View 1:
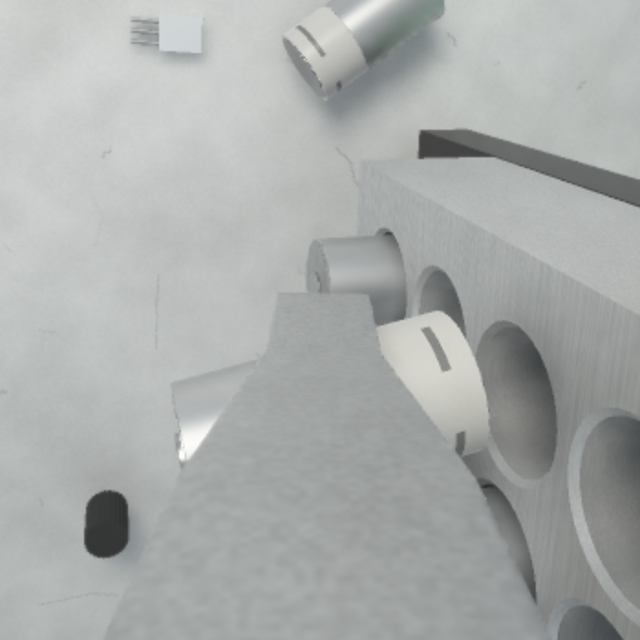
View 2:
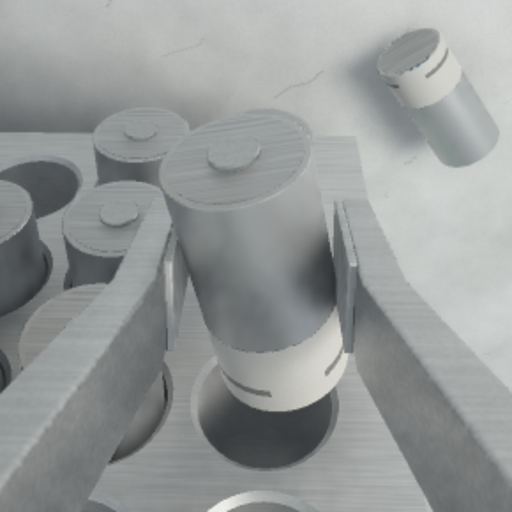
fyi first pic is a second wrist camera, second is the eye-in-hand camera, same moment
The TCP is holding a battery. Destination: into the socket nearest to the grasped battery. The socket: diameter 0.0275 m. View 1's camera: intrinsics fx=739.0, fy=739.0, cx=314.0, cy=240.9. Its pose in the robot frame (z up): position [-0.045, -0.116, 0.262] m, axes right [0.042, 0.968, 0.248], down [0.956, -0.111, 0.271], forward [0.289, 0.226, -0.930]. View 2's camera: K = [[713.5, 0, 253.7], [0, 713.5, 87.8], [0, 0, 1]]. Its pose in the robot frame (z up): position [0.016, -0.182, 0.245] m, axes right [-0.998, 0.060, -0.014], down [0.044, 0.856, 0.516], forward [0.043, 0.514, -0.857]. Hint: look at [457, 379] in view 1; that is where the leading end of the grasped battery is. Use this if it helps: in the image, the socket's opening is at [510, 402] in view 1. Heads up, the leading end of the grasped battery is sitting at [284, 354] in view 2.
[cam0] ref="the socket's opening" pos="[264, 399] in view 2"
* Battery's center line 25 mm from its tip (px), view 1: [327, 417]
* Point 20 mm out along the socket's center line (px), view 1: [408, 414]
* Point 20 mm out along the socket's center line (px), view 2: [265, 332]
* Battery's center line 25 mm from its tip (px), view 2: [261, 264]
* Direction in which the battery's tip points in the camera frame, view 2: [0.19, 0.84, 0.51]
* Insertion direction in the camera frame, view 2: [0.00, 0.86, 0.52]
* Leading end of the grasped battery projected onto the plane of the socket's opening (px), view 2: [283, 383]
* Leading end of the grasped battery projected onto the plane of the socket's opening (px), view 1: [502, 374]

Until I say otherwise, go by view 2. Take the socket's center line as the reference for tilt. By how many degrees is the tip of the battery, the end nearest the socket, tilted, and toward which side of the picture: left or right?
10.8° to the right

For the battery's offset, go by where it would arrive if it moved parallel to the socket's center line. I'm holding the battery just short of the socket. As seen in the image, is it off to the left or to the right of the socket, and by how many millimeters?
To the right, 3.7 mm

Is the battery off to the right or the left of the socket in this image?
The right

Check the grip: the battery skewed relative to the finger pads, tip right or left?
Right

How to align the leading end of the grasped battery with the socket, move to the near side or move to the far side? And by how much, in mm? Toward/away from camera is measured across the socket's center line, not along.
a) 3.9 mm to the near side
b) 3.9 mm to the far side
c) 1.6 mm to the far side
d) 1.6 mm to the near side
a

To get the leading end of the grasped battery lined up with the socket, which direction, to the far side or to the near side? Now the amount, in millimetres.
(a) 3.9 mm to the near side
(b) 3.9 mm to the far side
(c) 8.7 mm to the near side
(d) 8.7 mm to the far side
a

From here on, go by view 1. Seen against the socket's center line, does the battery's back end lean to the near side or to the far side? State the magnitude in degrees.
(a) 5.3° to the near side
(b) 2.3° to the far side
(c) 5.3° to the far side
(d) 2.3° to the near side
c

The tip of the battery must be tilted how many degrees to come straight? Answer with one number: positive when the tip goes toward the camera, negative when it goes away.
-5.3°
